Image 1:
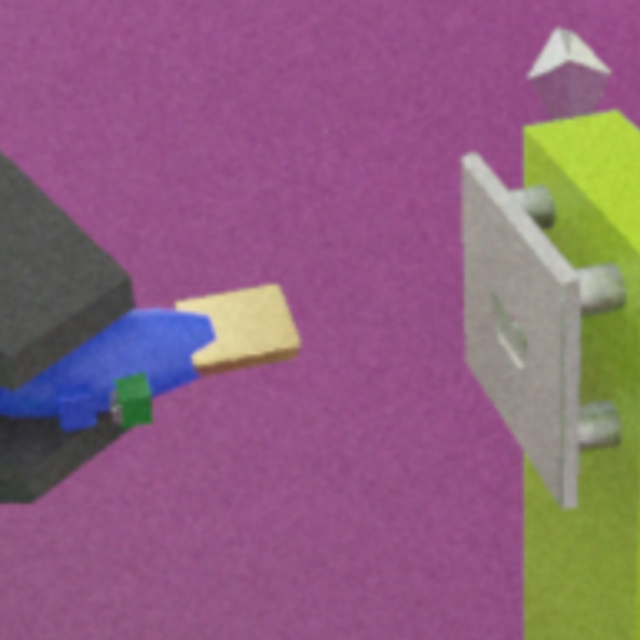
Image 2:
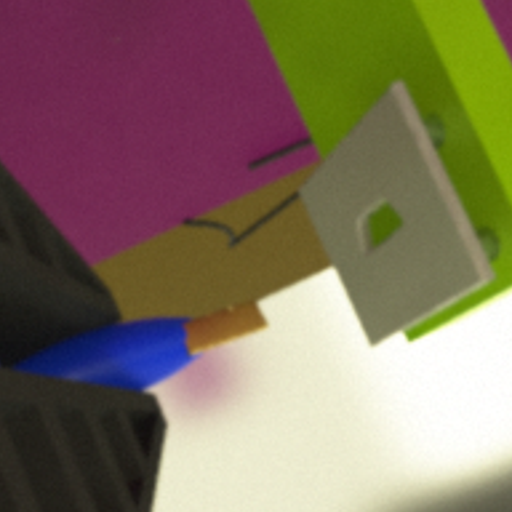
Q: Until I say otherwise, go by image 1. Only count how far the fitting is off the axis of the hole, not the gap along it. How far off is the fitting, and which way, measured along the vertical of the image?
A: 5.4 mm toward the top

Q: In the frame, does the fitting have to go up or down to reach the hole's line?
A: It has to go down in the frame.

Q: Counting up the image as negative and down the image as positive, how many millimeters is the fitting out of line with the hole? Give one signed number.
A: -5.4 mm

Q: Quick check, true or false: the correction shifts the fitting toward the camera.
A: False

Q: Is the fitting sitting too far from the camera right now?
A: No
